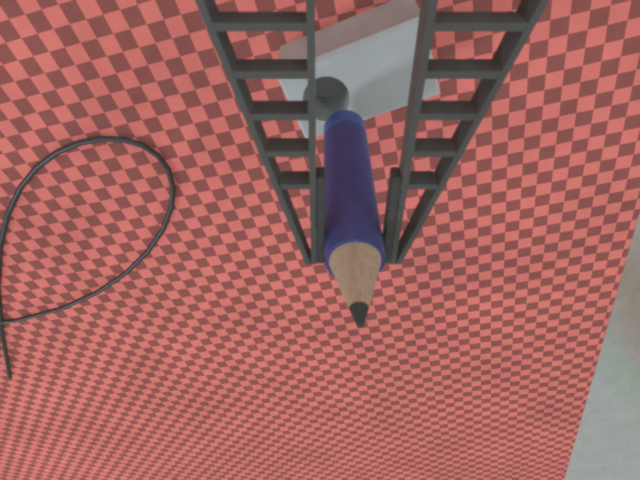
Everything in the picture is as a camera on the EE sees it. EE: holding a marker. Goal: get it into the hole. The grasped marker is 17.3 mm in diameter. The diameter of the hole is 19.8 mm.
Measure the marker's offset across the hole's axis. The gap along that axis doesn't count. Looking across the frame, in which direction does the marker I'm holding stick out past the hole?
To the right.
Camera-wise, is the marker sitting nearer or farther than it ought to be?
farther
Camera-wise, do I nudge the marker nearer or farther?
nearer
